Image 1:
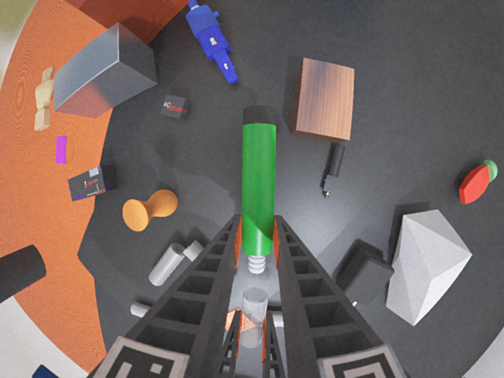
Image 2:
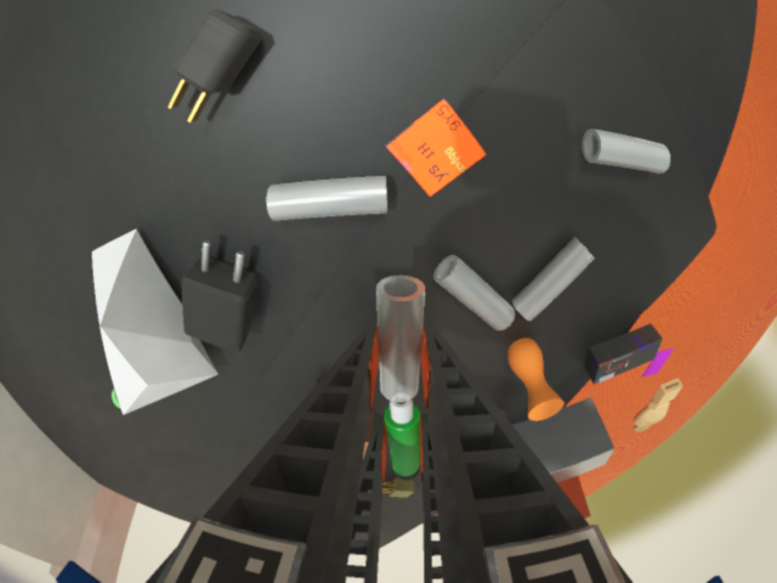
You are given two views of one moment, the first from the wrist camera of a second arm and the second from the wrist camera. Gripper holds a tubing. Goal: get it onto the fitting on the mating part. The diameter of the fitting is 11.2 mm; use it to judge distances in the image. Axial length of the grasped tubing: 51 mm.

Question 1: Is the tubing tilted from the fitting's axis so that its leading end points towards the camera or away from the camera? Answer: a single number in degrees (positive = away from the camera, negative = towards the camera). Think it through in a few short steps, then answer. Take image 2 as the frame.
Leading end at [399, 388]
50 mm back along its center line: [400, 290]
If it were straight, that would be at [391, 298]
The difference has a component of 8.2 px away from the camera
At about 1.89 px/mm, that's 8.2 / 1.89 = 4.3 mm
Its tail end leans asin(4.3 / 50) = 5° that way, so its leading end points towards the camera
Final answer: -5
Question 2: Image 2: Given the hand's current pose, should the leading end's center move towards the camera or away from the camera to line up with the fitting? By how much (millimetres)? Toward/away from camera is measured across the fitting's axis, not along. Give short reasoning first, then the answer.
Image 2: leading end at [399, 388], fitting at [400, 400]
Image 1: leading end at [255, 294], fitting at [256, 270]
Let g be the gap along the axis, d the offset away from image 2's camera, and s the offset to the right in image 2
s ≈ -0.3 mm
In image 2 it looks 5.3 mm out along the axis: 0.54 g + 0.84 d = 5.3
In image 1 it looks 16.7 mm out along the axis: 0.87 g - 0.49 d - 0.04 s = 16.7
Solving: g = 16.7 mm, d = -4.4 mm
Final answer: away, 4.4 mm
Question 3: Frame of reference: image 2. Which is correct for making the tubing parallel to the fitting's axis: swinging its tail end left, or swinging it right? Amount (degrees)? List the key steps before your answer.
Leading end at [399, 388]
50 mm back along its center line: [400, 290]
If it were straight, that would be at [391, 298]
The difference has a component of 9.7 px right
At about 3.04 px/mm, that's 9.7 / 3.04 = 3.2 mm
Its tail end leans asin(3.2 / 50) = 4° that way, so its leading end points left
Final answer: left, 4°
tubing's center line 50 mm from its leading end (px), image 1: [250, 339]
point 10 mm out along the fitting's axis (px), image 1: [256, 283]
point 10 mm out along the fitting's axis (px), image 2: [400, 388]
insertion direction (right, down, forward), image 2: [0.07, 0.80, 0.59]
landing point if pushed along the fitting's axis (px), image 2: [400, 407]
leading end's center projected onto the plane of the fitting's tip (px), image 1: [256, 273]
